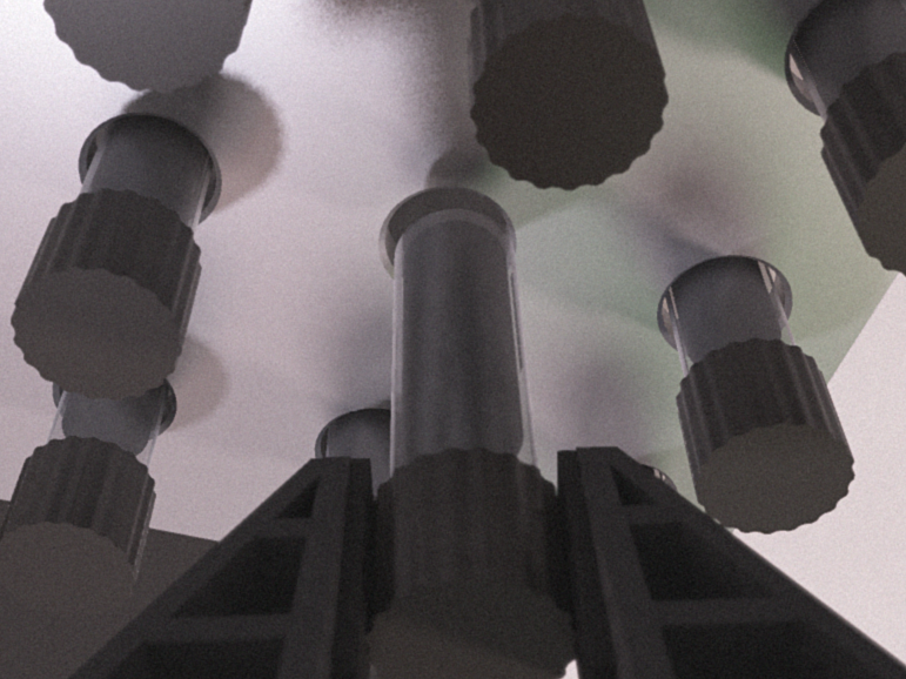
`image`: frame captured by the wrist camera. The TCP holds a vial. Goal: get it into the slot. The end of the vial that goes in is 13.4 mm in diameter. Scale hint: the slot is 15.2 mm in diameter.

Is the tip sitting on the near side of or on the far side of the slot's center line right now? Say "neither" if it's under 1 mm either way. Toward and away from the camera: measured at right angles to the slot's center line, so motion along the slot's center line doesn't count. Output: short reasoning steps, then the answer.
Tip at (454, 254), slot at (447, 245)
Gap along the axis ≈ 10.5 mm
Pushed straight in, it lands at (453, 203)
Its miss has a component of 41.7 px to the near side
Scale that way ≈ 7.03 px/mm
Offset = 41.7 / 7.03 = 5.9 mm
=> near side
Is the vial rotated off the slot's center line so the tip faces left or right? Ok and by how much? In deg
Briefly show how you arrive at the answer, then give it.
Tip at (454, 254)
50 mm back along its center line: (469, 608)
If it were straight, that would be at (461, 609)
The difference has a component of 8.0 px right
At about 12.42 px/mm, that's 8.0 / 12.42 = 0.6 mm
Its tail end leans asin(0.6 / 50) = 1° that way, so its tip points left
=> 1° left
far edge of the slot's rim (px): (448, 295)
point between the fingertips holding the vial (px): (465, 496)
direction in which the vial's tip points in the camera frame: [0.01, -0.63, 0.77]
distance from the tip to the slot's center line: 6.0 mm
